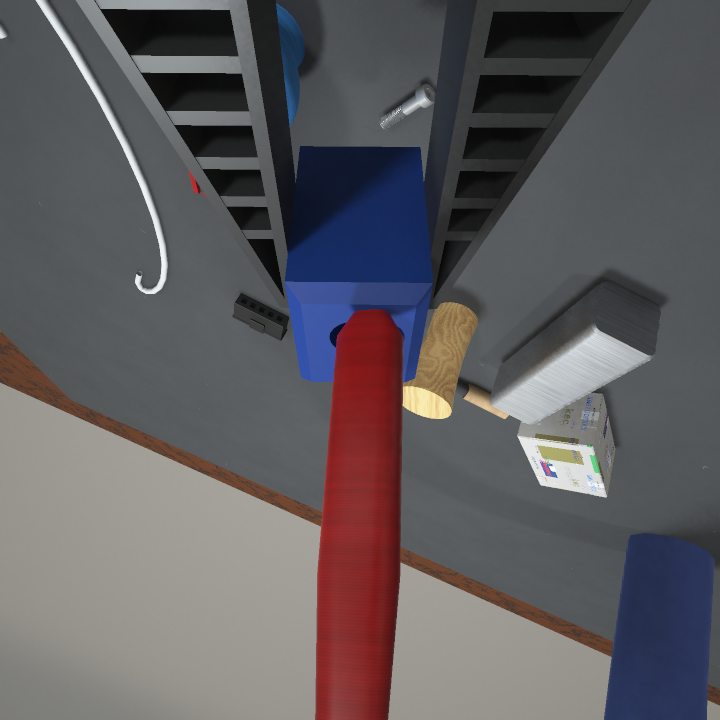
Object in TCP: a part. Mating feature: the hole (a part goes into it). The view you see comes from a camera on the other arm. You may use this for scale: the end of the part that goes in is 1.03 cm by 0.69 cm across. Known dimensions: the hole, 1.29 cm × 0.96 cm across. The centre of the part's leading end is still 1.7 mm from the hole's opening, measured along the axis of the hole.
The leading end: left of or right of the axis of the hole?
right
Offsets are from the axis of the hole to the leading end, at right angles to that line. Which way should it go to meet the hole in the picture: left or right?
Left
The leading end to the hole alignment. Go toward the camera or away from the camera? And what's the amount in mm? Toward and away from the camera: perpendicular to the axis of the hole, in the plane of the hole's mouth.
away, 8.1 mm
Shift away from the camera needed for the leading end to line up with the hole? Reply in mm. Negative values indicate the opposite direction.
8.1
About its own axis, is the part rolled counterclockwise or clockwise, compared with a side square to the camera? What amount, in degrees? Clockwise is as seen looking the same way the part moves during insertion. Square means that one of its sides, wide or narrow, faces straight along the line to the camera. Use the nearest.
counterclockwise, 8°
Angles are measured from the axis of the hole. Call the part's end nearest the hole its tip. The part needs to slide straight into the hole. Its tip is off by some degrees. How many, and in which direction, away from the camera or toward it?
5 degrees, toward the camera.
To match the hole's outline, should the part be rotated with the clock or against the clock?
with
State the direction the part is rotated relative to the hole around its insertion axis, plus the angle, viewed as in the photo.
counterclockwise, 8°
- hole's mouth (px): [367, 338]
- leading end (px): [371, 317]
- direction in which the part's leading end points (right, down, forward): [0.06, -0.89, 0.46]
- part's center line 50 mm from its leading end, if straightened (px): [373, 697]
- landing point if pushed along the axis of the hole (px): [371, 308]
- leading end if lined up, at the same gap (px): [367, 346]
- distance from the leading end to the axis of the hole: 8.1 mm
